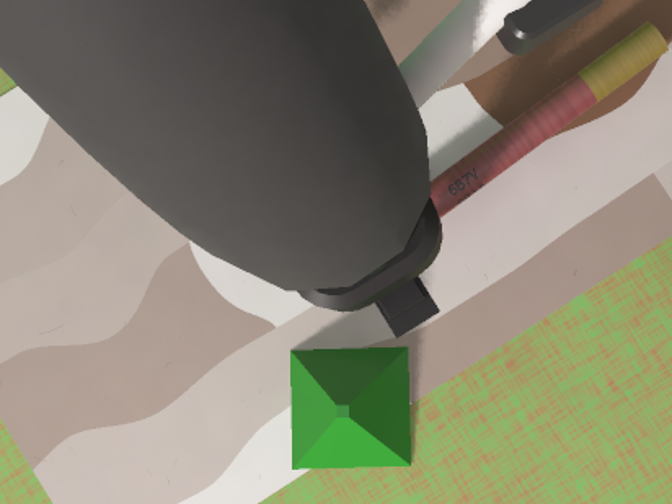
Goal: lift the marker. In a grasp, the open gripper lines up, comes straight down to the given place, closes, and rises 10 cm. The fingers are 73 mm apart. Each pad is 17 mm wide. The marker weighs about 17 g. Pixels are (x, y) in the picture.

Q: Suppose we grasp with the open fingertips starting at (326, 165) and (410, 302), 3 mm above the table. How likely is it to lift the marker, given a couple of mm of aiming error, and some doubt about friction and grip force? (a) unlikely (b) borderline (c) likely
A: a
